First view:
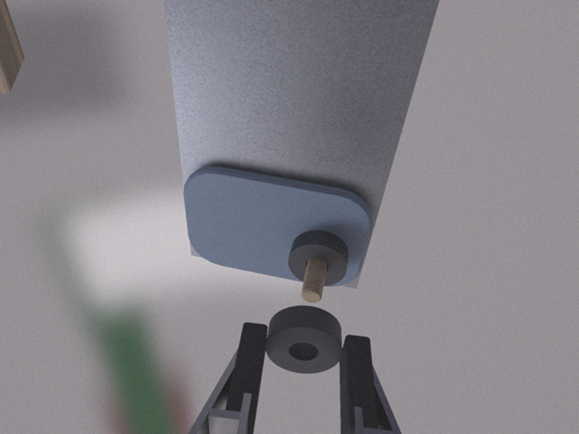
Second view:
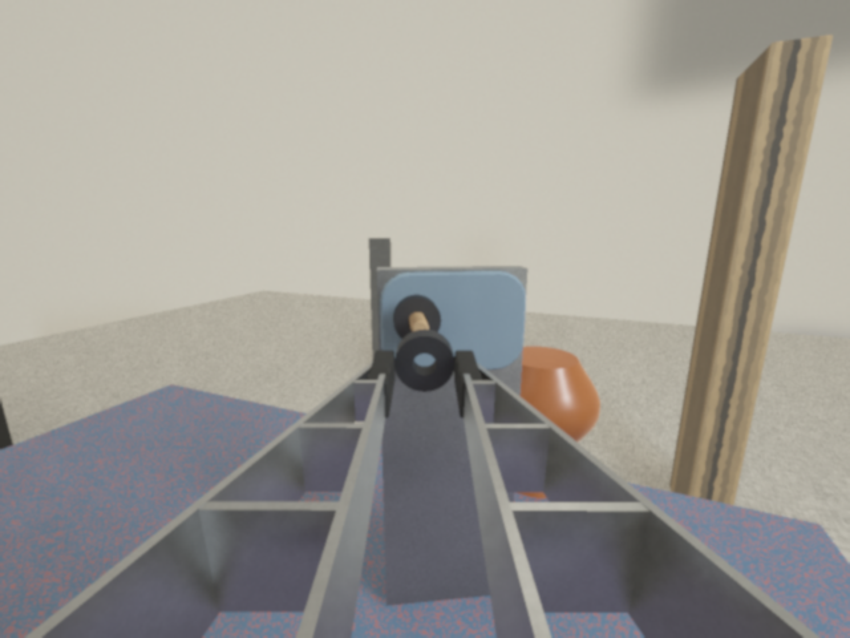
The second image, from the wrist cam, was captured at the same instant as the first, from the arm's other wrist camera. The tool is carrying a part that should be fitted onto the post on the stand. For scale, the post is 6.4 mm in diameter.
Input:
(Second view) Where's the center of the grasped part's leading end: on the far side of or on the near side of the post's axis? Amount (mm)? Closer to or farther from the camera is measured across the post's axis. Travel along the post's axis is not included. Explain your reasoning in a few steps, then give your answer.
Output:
The second view: leading end at (424, 356), post at (420, 329)
The first view: leading end at (305, 328), post at (311, 297)
Let g be the gap along the axis, d the offset away from the second view's camera, and s the offset to the right in the second view
s ≈ -1.7 mm
In the second view it looks 8.7 mm out along the axis: 0.28 g + 0.96 d + 0.02 s = 8.7
In the first view it looks 8.4 mm out along the axis: 0.78 g - 0.6 d + 0.2 s = 8.4
Solving: g = 14.9 mm, d = 4.8 mm
Answer: 4.8 mm to the far side

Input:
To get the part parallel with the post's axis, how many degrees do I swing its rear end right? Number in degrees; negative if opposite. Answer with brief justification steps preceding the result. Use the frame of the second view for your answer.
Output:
Leading end at (424, 356)
10 mm back along its center line: (424, 368)
If it were straight, that would be at (428, 366)
The difference has a component of 3.9 px left
At about 3.25 px/mm, that's 3.9 / 3.25 = 1.2 mm
Its rear end leans asin(1.2 / 10) = 7° that way, so its leading end points right
Answer: 7

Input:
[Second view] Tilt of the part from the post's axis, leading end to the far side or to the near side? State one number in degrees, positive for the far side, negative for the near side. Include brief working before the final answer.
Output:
Leading end at (424, 356)
10 mm back along its center line: (424, 368)
If it were straight, that would be at (428, 366)
The difference has a component of 0.7 px to the far side
At about 3.04 px/mm, that's 0.7 / 3.04 = 0.2 mm
Its rear end leans asin(0.2 / 10) = 1° that way, so its leading end points to the near side
Answer: -1

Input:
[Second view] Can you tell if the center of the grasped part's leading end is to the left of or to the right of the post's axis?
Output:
left
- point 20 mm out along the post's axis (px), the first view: (299, 356)
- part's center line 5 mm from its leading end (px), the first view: (304, 345)
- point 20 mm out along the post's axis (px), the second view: (426, 346)
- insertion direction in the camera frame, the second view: [-0.11, -0.23, 0.97]
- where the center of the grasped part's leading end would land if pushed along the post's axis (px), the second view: (420, 343)
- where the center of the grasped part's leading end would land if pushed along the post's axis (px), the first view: (313, 286)

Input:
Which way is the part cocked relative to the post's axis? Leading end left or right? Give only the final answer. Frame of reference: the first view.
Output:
left

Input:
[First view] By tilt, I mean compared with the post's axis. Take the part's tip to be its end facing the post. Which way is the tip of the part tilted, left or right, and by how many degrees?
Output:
Left, 6 degrees
